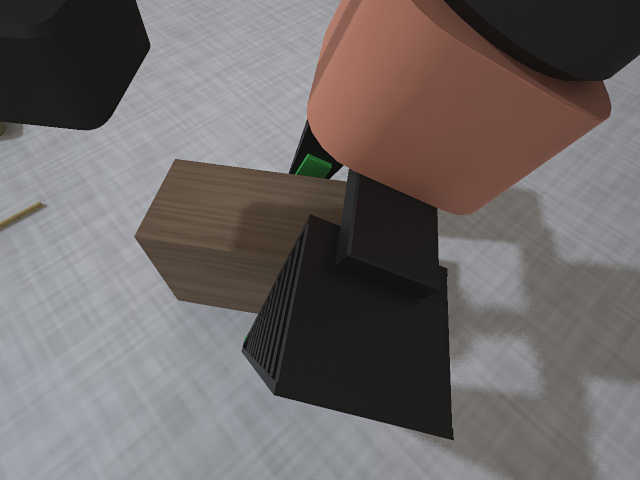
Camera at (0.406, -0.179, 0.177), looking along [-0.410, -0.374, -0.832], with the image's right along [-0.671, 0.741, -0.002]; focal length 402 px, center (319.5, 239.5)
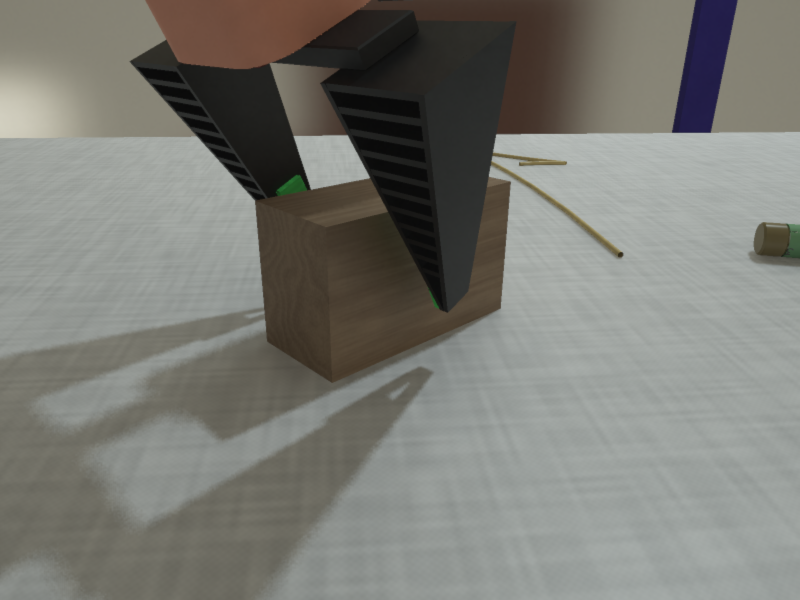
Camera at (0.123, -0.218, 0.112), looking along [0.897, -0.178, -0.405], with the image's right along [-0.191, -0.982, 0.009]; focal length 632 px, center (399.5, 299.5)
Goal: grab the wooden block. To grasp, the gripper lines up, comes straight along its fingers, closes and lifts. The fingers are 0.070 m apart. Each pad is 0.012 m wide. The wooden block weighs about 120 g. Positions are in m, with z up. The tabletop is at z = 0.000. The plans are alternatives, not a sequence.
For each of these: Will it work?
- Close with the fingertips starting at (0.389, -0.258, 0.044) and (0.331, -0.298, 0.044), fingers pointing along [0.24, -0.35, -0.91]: Yes.
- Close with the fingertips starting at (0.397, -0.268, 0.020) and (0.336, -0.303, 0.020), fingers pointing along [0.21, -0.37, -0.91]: Yes.
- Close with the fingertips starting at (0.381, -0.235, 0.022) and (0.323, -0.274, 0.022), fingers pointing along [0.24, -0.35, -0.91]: Yes.
